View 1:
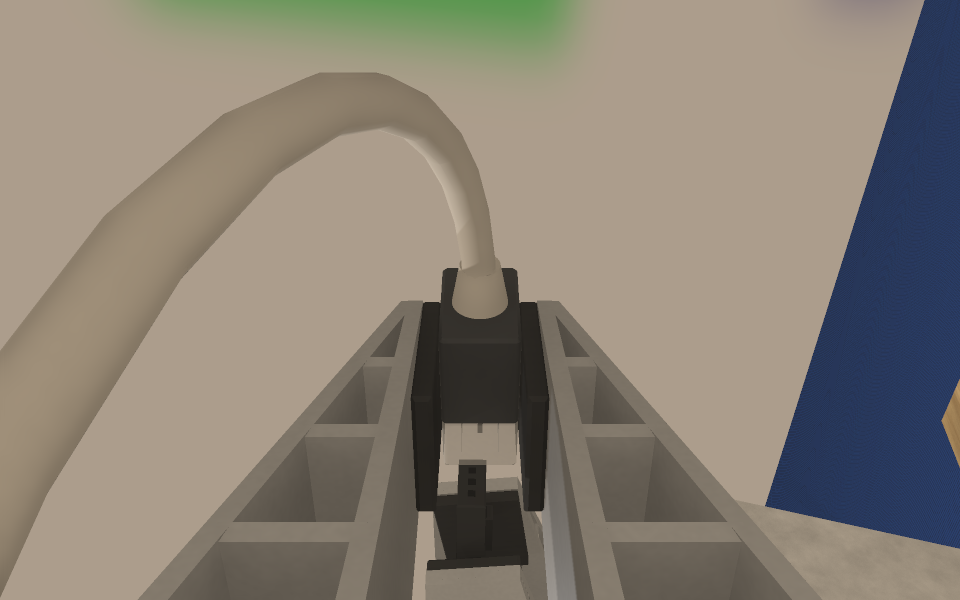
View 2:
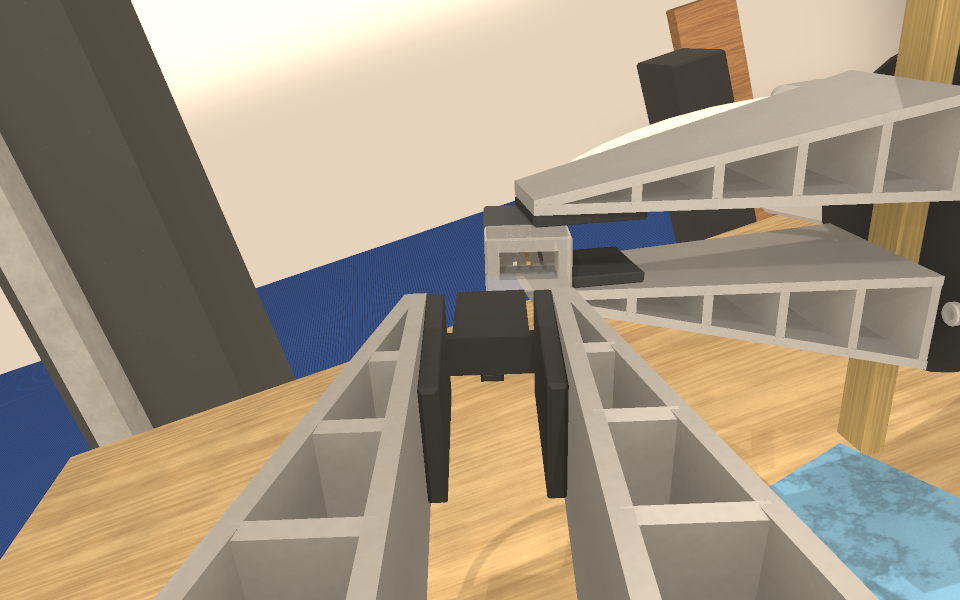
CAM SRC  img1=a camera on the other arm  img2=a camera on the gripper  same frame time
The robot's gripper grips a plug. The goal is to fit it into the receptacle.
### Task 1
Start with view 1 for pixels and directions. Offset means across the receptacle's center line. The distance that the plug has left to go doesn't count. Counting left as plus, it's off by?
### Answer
1.4 mm
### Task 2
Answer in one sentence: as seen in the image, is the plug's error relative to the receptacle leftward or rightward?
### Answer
Its error is leftward.
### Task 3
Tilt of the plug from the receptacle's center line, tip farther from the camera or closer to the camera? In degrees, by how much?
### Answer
closer, 1 degree
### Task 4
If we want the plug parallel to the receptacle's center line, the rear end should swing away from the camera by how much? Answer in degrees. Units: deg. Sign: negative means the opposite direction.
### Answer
-1
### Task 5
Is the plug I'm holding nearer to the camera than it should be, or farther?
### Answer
It's farther than it should be.
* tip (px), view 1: (471, 481)
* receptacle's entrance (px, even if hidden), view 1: (479, 425)
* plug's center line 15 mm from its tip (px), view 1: (471, 531)
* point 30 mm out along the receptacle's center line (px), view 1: (479, 543)
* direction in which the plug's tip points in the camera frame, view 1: [0.01, -0.78, -0.63]
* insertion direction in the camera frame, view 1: [0.00, -0.79, -0.62]
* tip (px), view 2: (491, 305)
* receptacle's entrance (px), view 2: (528, 265)
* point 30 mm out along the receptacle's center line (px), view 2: (542, 332)
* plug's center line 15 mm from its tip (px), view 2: (491, 344)
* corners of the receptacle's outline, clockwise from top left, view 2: (499, 252), (558, 251), (558, 278), (499, 280)
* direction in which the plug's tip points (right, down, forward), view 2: [0.01, -0.36, 0.93]
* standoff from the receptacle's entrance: 22.3 mm
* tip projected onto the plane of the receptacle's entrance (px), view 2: (488, 259)
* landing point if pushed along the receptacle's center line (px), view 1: (471, 391)
